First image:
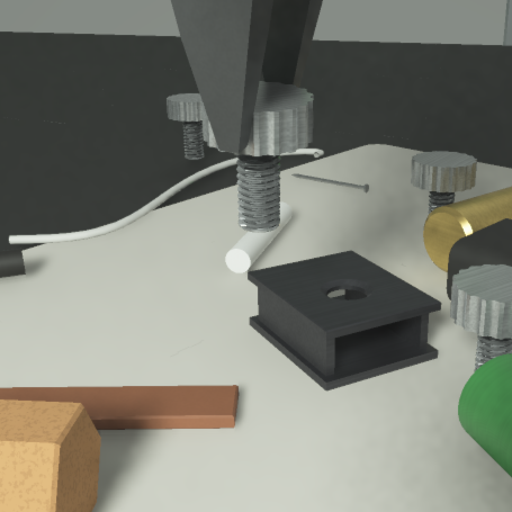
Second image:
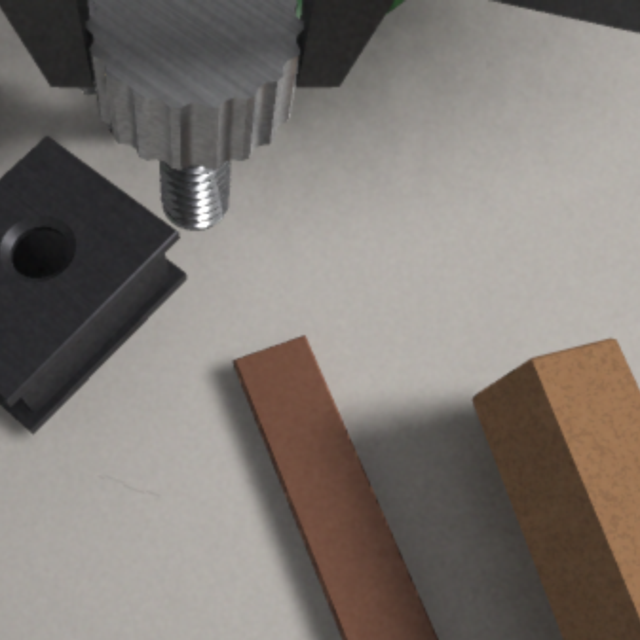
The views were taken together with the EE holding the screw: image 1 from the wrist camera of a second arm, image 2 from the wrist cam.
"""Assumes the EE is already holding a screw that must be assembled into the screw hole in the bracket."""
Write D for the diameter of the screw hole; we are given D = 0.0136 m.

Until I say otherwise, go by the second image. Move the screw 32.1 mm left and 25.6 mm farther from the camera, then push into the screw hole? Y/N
No. Swing the screw's upper end 5.4° left, pivoting on its lower end. Then make that move, and guide it straight in.
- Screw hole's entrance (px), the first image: (347, 289)
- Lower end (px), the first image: (259, 224)
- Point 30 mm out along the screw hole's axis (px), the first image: (348, 201)
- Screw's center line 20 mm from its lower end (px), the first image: (258, 155)
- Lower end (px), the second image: (195, 204)
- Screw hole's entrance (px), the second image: (37, 248)
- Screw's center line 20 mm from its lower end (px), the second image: (195, 117)
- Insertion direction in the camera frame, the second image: [0.08, 0.31, 0.95]
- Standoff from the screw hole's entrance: 33.4 mm
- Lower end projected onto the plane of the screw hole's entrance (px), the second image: (207, 300)
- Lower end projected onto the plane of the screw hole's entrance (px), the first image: (262, 332)
